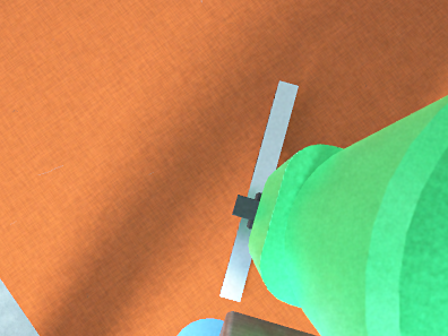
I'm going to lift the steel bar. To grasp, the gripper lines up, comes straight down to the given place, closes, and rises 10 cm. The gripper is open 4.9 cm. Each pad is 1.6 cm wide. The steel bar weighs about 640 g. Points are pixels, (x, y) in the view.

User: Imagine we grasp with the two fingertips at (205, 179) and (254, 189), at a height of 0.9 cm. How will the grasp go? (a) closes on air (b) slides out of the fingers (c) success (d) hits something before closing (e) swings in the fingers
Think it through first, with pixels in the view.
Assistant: Way in: a finger hits the steel bar at (258, 181).
Answer: d
